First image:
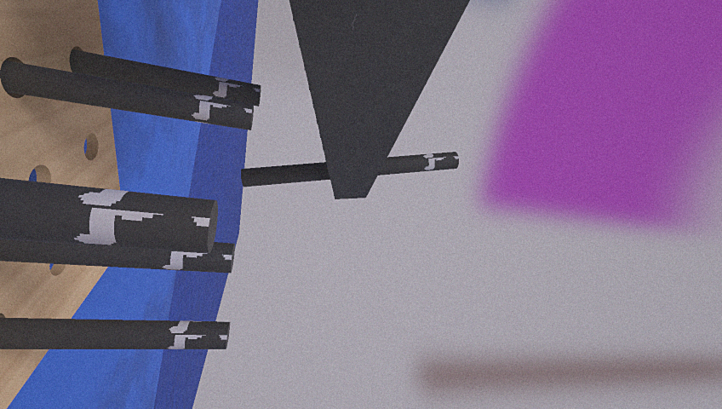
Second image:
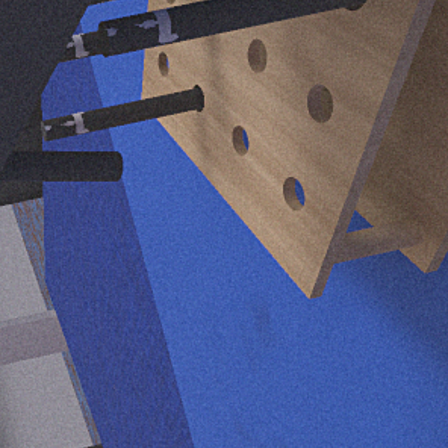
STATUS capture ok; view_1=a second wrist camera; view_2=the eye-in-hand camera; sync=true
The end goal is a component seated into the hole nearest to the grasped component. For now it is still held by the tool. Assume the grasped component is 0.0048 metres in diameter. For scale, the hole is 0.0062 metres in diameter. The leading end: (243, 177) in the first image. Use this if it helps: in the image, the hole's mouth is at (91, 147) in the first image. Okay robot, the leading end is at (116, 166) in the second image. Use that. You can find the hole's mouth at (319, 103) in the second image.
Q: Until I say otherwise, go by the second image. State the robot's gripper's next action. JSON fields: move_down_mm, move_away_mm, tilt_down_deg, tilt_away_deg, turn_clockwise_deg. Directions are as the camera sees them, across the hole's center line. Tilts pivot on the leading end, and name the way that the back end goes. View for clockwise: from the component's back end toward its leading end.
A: {"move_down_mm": -3.0, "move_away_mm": -1.7, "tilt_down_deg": 12, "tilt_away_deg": 8, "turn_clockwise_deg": 0}

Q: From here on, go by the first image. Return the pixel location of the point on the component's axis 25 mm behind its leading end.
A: (338, 170)

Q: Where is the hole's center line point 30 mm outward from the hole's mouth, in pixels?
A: (229, 164)

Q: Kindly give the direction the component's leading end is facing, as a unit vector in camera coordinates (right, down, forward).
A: [-0.99, 0.09, -0.12]

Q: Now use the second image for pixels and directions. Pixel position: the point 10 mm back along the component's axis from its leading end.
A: (57, 166)

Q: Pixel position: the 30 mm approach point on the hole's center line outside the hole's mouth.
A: (137, 142)

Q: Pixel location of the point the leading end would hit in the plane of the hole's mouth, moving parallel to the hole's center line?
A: (316, 123)

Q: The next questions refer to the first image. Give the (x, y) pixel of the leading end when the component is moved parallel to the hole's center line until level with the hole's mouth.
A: (94, 159)
